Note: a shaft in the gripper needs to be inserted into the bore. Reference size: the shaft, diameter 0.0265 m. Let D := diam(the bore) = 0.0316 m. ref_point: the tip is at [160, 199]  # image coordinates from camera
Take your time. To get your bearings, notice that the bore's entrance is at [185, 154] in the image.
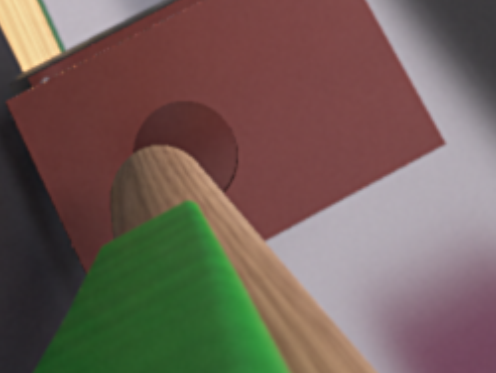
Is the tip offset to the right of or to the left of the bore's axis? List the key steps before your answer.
Tip at [160, 199], bore at [185, 154]
Gap along the axis ≈ 20.5 mm
Pushed straight in, it lands at [155, 171]
Its miss has a component of 33.5 px to the left
Scale that way ≈ 3.33 px/mm
Offset = 33.5 / 3.33 = 10.1 mm
So: Left

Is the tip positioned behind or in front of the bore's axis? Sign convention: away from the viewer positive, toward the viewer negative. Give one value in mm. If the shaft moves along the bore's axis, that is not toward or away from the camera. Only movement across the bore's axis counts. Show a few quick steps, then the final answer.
Tip at [160, 199], bore at [185, 154]
Gap along the axis ≈ 20.5 mm
Pushed straight in, it lands at [155, 171]
Its miss has a component of 7.4 px away from the viewer
Scale that way ≈ 3.48 px/mm
Offset = 7.4 / 3.48 = 2.1 mm
So: 2.1

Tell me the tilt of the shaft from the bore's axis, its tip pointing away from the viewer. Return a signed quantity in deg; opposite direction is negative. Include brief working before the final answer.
Tip at [160, 199]
10 mm back along its center line: [165, 212]
If it were straight, that would be at [163, 217]
The difference has a component of 4.5 px toward the viewer
At about 4.37 px/mm, that's 4.5 / 4.37 = 1.0 mm
Its tail end leans asin(1.0 / 10) = 6° that way, so its tip points away from the viewer
So: 6

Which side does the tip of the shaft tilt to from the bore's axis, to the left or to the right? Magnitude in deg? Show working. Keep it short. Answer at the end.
Tip at [160, 199]
10 mm back along its center line: [165, 212]
If it were straight, that would be at [163, 217]
The difference has a component of 3.2 px to the right
At about 4.14 px/mm, that's 3.2 / 4.14 = 0.8 mm
Its tail end leans asin(0.8 / 10) = 5° that way, so its tip points to the left
So: 5° left
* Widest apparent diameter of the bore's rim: 109 px
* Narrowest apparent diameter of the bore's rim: 104 px
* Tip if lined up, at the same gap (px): [195, 181]
